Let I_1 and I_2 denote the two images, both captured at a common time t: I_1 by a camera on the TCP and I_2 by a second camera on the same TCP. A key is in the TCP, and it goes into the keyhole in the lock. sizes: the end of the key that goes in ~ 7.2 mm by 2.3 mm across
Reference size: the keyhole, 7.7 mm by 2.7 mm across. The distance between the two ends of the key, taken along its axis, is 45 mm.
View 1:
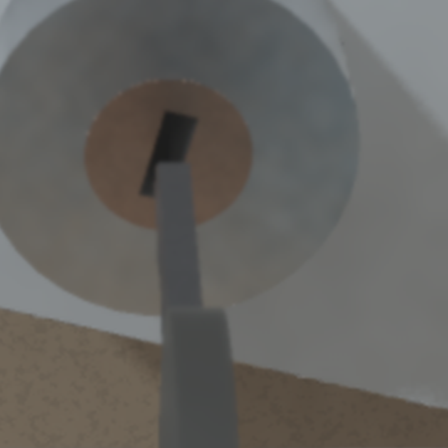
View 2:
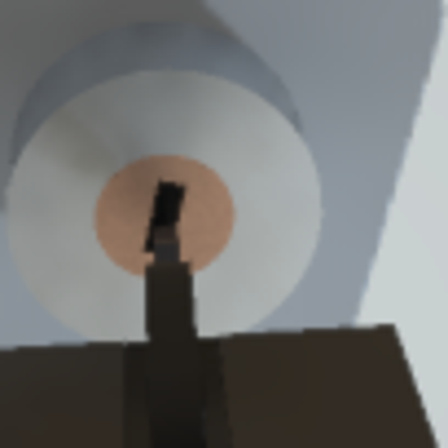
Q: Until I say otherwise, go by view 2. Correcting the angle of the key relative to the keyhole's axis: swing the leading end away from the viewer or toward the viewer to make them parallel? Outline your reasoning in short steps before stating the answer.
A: If it were straight, the key would be seen about 29° from end-on
It's seen about 23° from end-on
Its back end leans 29 - 23 = 6° toward the viewer, so its leading end points away from the viewer
=> Toward
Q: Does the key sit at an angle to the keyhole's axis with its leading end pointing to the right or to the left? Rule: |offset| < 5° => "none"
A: none
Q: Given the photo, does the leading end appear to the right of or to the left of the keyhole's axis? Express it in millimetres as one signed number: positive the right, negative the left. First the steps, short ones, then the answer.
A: Leading end at [165, 238], keyhole at [164, 218]
Gap along the axis ≈ 3.8 mm
Pushed straight in, it lands at [163, 218]
Its miss has a component of 1.0 px to the left
Scale that way ≈ 10.65 px/mm
Offset = 1.0 / 10.65 = 0.1 mm
=> -0.1
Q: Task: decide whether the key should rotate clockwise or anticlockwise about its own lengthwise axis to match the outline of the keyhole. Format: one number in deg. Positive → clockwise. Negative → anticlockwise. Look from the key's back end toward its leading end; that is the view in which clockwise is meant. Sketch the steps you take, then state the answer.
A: Across its leading end, its midline runs from [153, 238] to [178, 237]
Matched to the keyhole, that would run from [153, 235] to [178, 240]
So it's rolled about 14° anticlockwise
=> +14
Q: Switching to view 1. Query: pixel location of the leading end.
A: [170, 180]
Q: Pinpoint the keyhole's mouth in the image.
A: [168, 156]
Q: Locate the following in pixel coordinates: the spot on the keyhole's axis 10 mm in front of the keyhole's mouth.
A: [170, 222]
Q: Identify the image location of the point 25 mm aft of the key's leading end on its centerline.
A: [186, 399]
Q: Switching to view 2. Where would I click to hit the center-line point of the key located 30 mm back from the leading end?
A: [175, 397]
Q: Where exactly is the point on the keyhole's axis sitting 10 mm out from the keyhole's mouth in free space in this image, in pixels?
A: [170, 271]
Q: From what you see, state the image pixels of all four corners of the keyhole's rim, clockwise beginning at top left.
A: [158, 179], [187, 184], [171, 256], [142, 252]
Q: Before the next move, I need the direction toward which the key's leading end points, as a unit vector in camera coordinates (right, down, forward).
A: [-0.08, -0.45, 0.89]
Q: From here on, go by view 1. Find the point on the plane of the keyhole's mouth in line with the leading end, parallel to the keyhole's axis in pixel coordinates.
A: [169, 156]
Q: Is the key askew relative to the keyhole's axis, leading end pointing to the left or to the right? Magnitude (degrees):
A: Left, 1°
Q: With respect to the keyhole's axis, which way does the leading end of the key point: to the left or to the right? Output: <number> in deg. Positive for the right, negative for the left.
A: -1
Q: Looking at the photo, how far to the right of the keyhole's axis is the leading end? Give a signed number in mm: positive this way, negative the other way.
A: +0.1
